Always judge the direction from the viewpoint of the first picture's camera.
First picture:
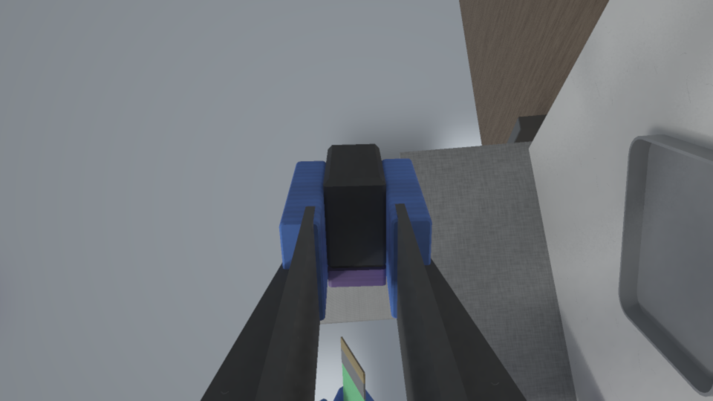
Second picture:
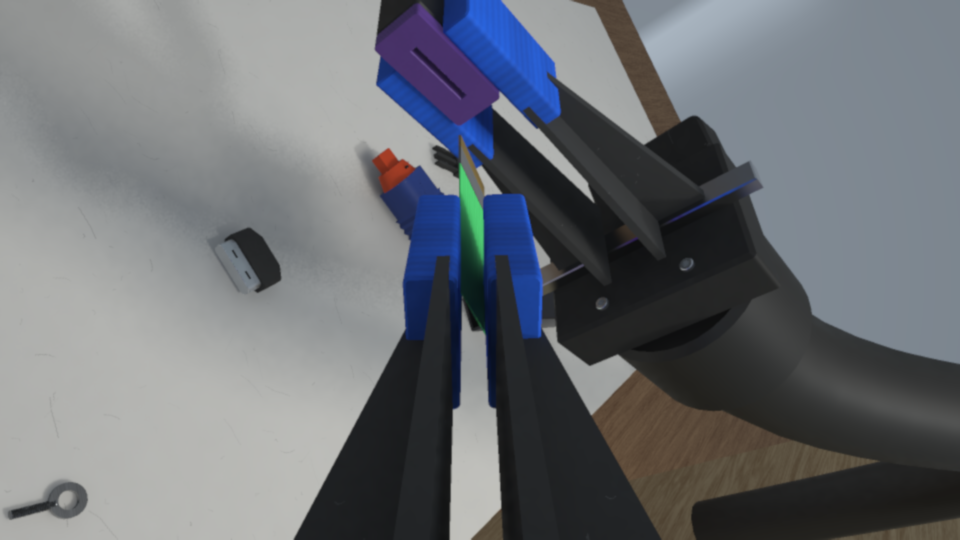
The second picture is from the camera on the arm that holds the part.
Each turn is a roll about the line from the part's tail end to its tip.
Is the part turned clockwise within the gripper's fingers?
Yes
